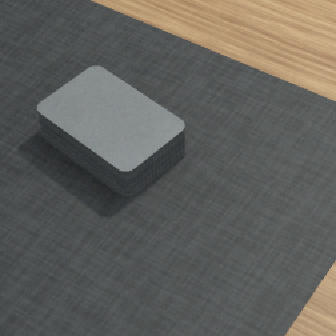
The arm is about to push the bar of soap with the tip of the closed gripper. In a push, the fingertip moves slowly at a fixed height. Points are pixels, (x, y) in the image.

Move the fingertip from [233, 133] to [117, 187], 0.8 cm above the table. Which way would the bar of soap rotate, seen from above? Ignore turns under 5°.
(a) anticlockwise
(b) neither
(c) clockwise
c
